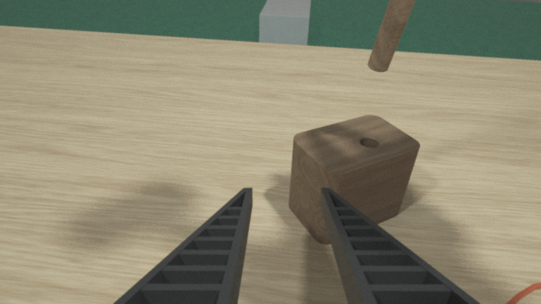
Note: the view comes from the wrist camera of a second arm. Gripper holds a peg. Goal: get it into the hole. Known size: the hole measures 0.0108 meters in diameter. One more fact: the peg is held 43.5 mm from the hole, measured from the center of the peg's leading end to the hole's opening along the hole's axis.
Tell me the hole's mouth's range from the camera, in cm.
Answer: 21.2 cm
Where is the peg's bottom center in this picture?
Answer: (377, 67)
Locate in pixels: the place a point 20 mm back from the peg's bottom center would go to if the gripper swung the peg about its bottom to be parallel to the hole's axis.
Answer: (385, 26)
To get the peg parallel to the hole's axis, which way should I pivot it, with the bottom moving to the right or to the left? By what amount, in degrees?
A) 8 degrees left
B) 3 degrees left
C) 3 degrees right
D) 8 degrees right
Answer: D
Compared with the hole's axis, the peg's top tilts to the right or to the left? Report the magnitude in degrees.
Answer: right, 8 degrees
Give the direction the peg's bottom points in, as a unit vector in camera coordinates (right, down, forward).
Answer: [-0.14, 0.72, 0.68]
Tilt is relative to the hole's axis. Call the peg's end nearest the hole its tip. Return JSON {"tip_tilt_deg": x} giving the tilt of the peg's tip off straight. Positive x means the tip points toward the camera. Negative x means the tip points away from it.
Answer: {"tip_tilt_deg": -6}
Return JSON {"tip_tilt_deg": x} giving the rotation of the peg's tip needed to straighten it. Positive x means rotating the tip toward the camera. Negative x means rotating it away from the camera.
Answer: {"tip_tilt_deg": 6}
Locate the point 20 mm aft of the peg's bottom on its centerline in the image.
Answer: (391, 29)
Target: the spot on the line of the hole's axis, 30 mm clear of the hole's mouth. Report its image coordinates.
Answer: (380, 93)
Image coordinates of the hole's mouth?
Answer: (369, 141)
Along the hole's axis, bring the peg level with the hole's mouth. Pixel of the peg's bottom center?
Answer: (362, 140)
